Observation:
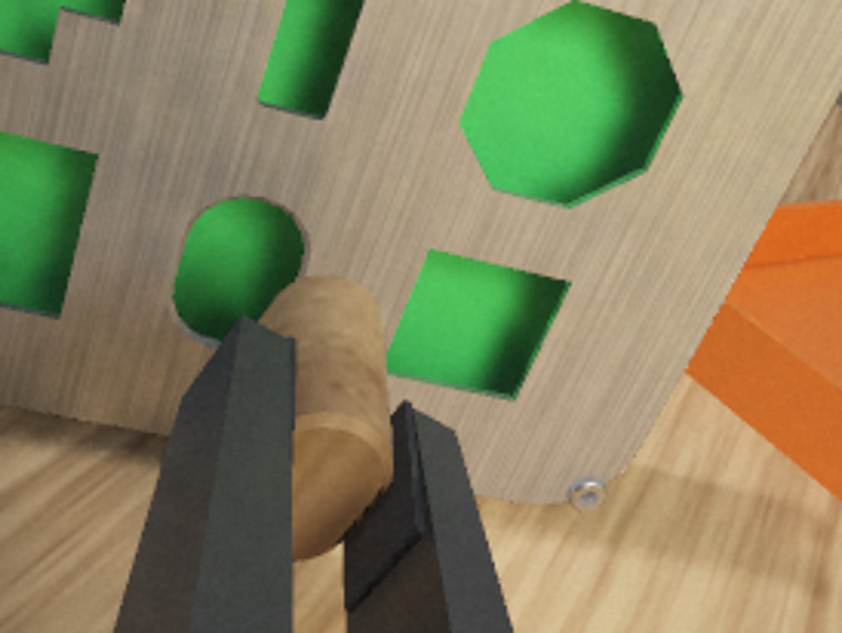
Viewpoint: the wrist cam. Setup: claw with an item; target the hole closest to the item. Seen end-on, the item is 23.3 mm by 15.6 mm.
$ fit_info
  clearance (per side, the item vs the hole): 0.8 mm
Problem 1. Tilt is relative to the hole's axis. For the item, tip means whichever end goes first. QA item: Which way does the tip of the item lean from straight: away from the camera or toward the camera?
The tip leans 2° away from the camera.
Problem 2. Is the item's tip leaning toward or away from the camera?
It's leaning away from the camera.
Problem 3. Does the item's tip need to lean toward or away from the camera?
It needs to lean toward the camera.
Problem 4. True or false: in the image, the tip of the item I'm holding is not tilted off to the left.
True
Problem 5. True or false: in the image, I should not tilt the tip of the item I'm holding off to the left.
False
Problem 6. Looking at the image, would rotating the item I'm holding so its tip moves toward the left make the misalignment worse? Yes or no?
No
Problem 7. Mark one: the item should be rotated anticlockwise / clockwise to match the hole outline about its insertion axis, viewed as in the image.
anticlockwise
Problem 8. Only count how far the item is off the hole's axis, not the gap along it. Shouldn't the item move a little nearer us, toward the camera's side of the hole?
Yes
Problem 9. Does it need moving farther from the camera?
No.
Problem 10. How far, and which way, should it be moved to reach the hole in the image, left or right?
9.2 mm left
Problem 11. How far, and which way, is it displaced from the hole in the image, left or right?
9.2 mm right
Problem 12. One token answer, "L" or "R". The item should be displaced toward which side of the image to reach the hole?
L
